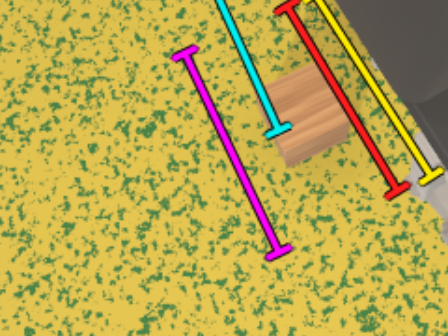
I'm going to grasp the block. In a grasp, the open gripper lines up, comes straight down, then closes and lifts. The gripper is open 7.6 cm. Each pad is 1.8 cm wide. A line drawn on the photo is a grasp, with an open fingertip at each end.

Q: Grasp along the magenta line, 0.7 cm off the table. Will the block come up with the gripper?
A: No
